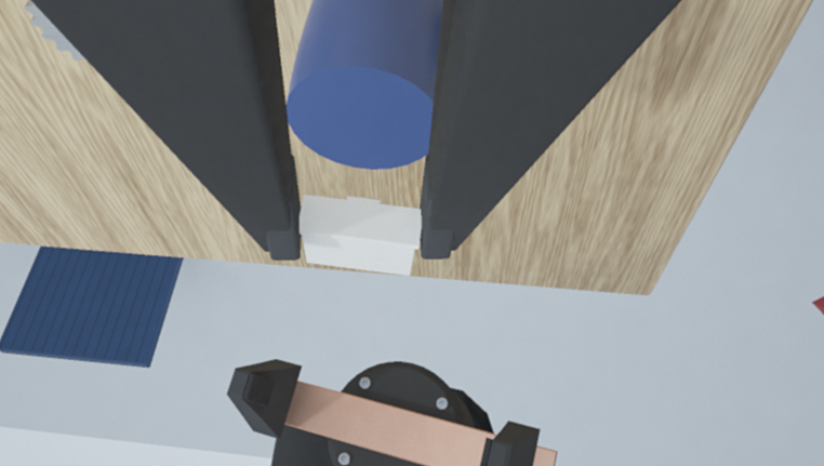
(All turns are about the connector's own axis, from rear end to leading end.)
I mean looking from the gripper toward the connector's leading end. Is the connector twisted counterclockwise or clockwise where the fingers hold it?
Clockwise
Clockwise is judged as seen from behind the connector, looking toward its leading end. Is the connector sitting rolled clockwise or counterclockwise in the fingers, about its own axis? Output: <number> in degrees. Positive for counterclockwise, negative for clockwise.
-8
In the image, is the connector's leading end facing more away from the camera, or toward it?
Away
